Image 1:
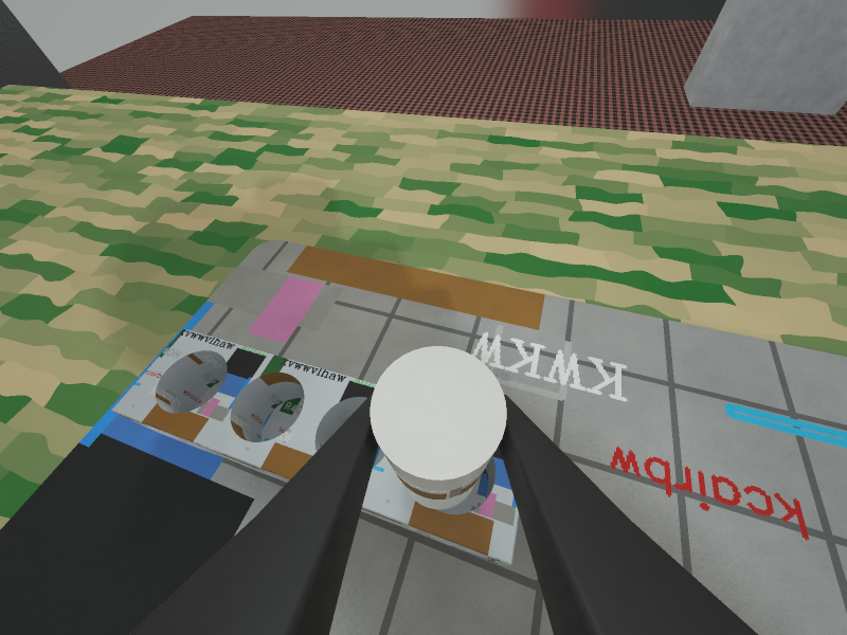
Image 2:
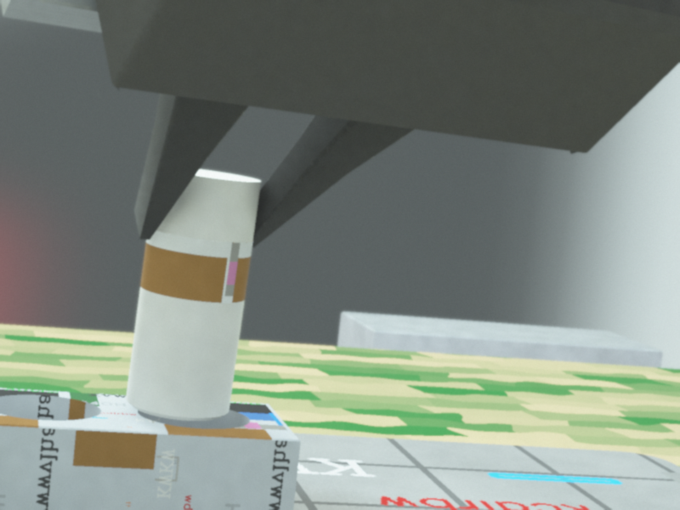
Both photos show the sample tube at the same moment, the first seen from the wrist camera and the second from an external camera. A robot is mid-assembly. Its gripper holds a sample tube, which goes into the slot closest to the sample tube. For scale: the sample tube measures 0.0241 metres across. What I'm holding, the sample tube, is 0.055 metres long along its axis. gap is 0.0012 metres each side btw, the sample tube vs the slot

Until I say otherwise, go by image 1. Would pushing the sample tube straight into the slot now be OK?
No. Swing the sample tube's top 2 degrees toward the top of the picture, pivoting on its bottom. Shift the sample tube 5 mm right. Then guide it straight in.
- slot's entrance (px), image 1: (453, 466)
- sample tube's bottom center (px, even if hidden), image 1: (438, 465)
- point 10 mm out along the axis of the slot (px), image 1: (453, 458)
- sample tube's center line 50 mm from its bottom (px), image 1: (437, 415)
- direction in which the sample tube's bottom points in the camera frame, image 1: [0.04, 0.56, 0.83]
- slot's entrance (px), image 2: (194, 415)
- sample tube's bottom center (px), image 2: (177, 408)
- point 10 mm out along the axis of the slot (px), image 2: (198, 373)
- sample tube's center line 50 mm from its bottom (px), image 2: (205, 197)
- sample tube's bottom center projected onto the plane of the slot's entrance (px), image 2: (176, 416)
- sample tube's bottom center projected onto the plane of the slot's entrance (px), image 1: (438, 467)
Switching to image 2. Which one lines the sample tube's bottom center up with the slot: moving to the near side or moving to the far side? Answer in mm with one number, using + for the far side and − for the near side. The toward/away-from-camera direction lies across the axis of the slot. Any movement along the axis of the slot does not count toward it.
2
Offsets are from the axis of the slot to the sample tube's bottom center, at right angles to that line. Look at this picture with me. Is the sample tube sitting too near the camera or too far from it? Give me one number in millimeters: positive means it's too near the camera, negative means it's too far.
+2 mm
